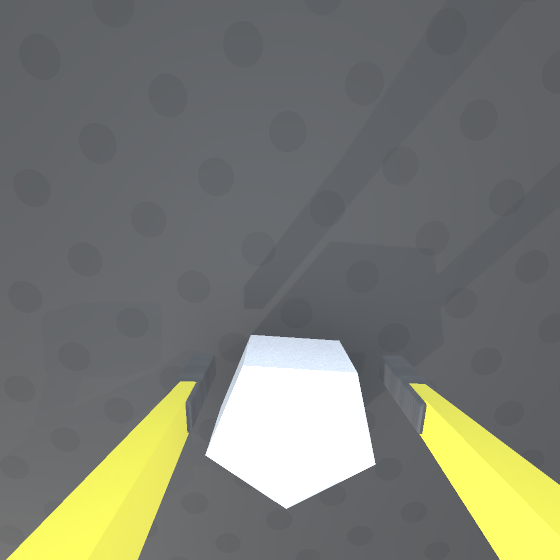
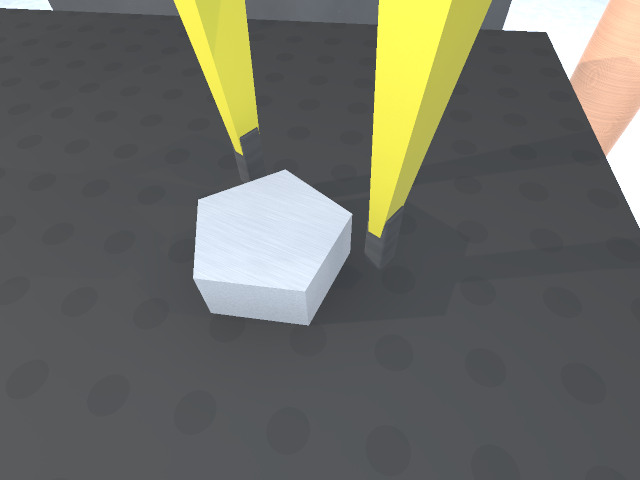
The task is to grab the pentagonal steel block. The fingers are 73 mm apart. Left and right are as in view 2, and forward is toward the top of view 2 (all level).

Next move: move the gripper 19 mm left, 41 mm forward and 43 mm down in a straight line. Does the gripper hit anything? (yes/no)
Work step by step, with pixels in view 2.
Path of the gripper's tip: [310, 214] to [285, 213]
Height above the table: 17 mm to -26 mm
After 21 mm, a finger hits the pentagonal steel block at [349, 218].
Answer: yes
